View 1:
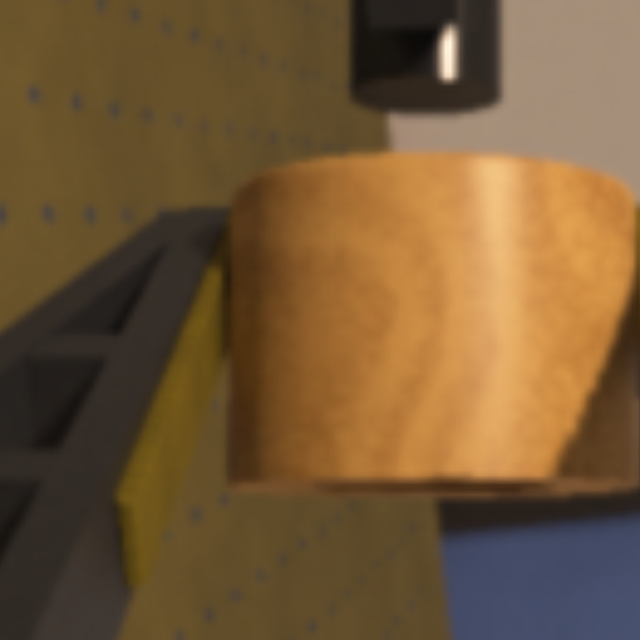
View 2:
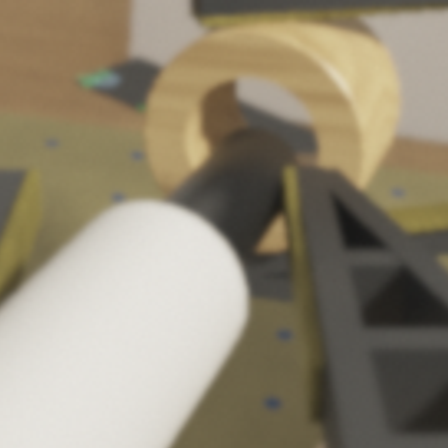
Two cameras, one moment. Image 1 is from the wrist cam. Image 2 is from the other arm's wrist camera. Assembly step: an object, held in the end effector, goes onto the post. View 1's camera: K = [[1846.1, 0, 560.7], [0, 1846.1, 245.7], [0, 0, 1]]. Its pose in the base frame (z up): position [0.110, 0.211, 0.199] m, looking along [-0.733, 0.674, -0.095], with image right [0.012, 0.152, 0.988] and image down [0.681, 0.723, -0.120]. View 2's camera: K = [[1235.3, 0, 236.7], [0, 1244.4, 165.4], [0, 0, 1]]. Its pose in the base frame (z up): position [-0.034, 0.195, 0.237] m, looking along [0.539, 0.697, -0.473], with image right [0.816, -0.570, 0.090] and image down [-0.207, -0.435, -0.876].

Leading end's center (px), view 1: (435, 196)
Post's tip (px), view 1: (425, 97)
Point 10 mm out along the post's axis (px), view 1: (425, 273)
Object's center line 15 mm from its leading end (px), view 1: (434, 463)
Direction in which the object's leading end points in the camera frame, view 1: [-0.01, -0.98, 0.18]
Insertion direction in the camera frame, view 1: [-0.01, -0.98, 0.18]
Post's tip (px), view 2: (255, 171)
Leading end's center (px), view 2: (251, 145)
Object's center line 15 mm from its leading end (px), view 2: (292, 99)
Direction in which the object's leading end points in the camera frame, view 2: [-0.31, 0.34, -0.89]
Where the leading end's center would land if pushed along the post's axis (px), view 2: (234, 164)
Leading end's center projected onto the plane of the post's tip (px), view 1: (435, 106)

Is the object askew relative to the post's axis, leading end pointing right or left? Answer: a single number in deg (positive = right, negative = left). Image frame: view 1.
0.1

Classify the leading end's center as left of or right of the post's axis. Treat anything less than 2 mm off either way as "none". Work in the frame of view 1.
none

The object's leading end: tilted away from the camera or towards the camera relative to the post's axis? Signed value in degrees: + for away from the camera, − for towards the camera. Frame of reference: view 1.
0.0

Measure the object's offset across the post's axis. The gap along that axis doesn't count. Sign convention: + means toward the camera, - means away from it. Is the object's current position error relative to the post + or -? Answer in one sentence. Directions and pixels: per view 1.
The error is -.

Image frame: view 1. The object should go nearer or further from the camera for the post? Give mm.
Nearer, 2 mm.
